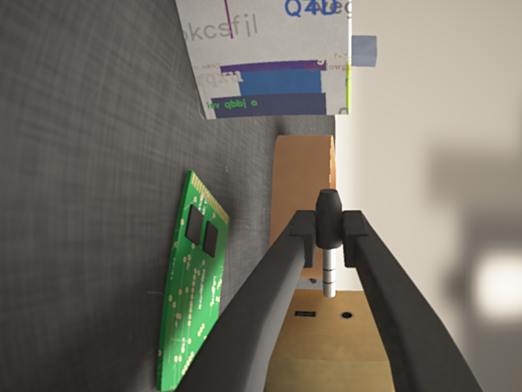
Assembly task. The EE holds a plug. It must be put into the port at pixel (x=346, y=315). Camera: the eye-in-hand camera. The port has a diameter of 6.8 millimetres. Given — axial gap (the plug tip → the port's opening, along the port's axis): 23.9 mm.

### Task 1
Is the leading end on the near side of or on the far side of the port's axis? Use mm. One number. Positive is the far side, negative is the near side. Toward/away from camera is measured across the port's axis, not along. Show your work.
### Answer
Leading end at (328, 295), port at (346, 315)
Gap along the axis ≈ 23.9 mm
Pushed straight in, it lands at (328, 330)
Its miss has a component of 15.2 px to the near side
Scale that way ≈ 1.03 px/mm
Offset = 15.2 / 1.03 = 14.8 mm
=> -14.8
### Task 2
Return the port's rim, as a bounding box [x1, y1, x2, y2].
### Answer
[341, 312, 352, 318]
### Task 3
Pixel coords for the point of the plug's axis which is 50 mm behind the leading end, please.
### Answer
(328, 205)
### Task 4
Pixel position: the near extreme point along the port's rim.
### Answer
(346, 318)
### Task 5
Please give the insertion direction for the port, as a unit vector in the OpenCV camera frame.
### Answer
[0.00, 0.92, 0.38]
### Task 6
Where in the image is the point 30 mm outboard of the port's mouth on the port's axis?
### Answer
(348, 272)
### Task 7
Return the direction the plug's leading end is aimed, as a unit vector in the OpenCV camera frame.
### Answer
[0.00, 0.92, 0.38]
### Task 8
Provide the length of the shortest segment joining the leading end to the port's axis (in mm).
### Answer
18.0 mm
